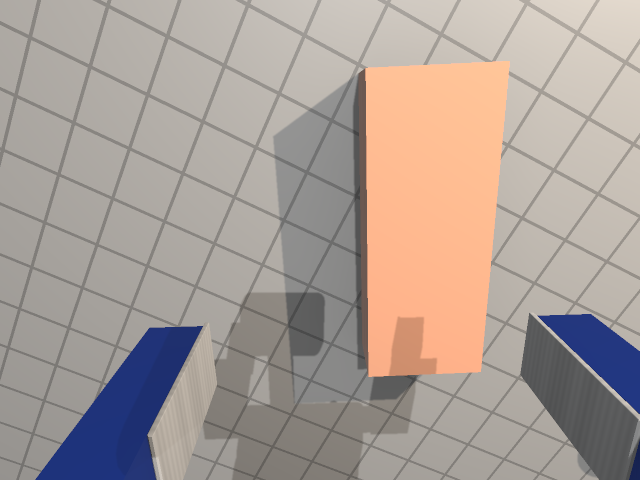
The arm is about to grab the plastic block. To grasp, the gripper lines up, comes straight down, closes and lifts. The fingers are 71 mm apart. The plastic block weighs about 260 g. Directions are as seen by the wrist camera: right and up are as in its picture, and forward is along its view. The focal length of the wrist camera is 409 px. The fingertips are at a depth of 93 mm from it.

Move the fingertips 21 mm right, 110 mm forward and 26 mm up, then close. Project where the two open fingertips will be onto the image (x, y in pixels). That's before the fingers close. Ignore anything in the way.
(312, 240) and (455, 235)

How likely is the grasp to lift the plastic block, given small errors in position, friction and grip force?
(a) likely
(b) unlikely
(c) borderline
b

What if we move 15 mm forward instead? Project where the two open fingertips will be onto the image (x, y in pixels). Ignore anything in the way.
(229, 338) and (497, 329)

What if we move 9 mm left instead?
(174, 353) and (484, 344)

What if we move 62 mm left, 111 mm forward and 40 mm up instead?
(146, 212) and (288, 207)

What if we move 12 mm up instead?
(213, 303) and (524, 293)

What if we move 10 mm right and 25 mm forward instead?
(268, 329) and (514, 322)

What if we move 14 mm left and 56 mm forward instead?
(216, 311) and (410, 305)

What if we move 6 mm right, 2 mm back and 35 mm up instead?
(237, 198) and (556, 187)
